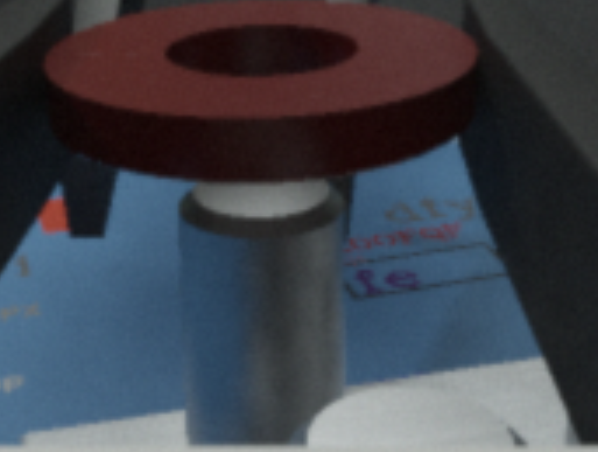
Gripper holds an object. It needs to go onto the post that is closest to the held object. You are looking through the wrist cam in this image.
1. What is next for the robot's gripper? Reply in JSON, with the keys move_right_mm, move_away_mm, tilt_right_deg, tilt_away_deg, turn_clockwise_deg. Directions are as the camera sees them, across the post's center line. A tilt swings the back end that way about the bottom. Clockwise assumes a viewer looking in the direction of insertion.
{"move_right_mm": -0.5, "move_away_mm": 0.1, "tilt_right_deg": 1, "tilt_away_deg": 0, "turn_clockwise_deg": 0}
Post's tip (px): (261, 189)
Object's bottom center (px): (264, 105)
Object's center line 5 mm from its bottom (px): (262, 67)
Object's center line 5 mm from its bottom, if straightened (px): (263, 67)
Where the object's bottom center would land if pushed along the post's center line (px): (265, 189)
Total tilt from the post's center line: 1°
